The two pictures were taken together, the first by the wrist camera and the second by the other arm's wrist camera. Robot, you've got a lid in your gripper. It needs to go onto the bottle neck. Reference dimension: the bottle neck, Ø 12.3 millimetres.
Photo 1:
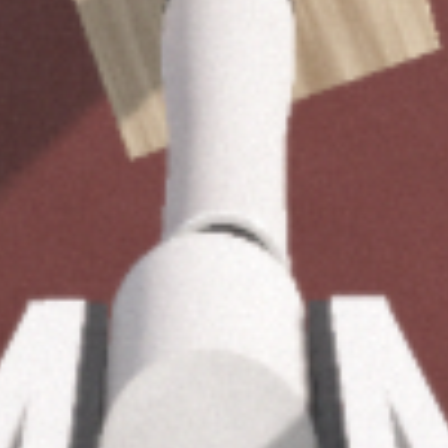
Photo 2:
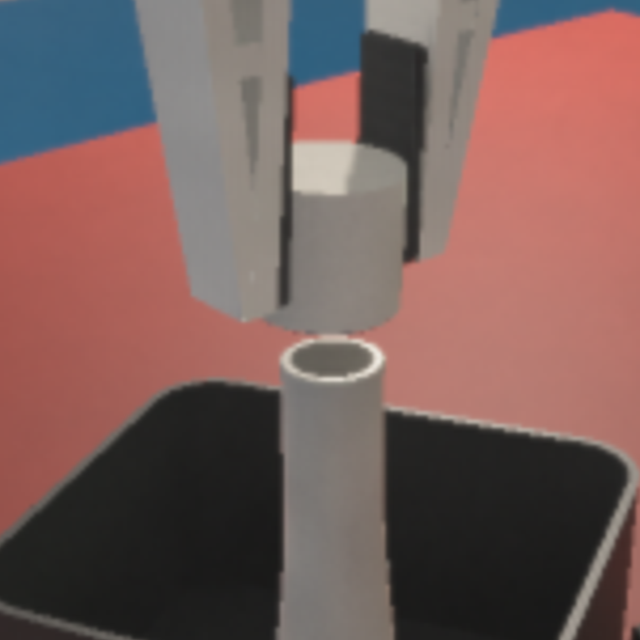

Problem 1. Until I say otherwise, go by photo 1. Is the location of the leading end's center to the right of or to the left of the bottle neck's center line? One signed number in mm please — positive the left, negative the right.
+1
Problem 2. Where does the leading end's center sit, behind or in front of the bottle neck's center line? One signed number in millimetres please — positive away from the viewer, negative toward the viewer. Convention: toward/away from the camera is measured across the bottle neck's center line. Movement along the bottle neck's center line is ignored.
0
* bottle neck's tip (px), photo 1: (223, 277)
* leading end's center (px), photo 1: (207, 328)
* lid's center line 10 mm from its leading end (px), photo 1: (207, 402)
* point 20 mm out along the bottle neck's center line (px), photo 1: (221, 413)
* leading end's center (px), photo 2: (324, 303)
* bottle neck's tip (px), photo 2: (332, 358)
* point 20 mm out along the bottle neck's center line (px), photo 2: (330, 198)
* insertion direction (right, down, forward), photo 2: [0.01, 0.93, 0.37]
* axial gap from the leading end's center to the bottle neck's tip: 8 mm
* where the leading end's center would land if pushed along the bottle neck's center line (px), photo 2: (325, 362)
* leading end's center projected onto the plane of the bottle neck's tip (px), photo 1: (209, 280)
